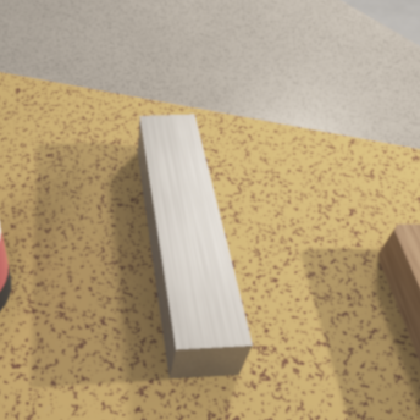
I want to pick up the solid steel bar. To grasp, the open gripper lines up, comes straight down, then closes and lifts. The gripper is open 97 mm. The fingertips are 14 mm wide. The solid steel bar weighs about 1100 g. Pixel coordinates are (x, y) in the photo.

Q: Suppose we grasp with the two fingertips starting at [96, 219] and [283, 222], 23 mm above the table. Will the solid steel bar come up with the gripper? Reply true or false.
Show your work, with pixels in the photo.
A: Way in: clear.
The fingers overlap it by 7 mm from their tips.
Width at the pads: 33 mm
Once gripped, the pads press on it head-on.
Weight: about 1100 g
Center of mass: [183, 229], 2 mm horizontally from the middle of where it's gripped
The pads can hold that.
Answer: true
